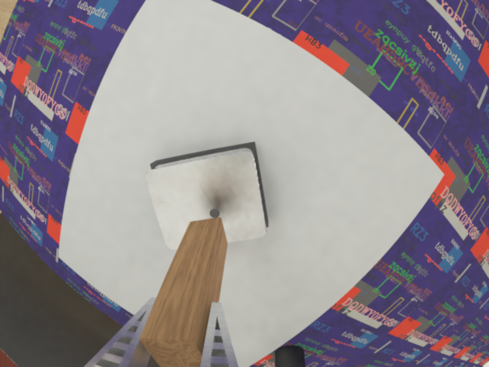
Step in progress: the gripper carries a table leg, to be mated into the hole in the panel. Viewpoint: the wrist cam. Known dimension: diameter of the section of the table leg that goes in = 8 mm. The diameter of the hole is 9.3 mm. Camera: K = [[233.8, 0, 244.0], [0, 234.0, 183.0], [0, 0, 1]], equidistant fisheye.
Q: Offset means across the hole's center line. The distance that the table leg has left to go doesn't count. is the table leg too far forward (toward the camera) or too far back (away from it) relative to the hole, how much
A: too far back, 3.1 mm
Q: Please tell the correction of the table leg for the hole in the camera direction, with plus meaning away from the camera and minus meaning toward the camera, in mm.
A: -3.1 mm
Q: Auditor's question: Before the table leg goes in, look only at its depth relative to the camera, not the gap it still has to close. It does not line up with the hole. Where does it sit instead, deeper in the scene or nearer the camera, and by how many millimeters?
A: Deeper in the scene, 3.1 mm
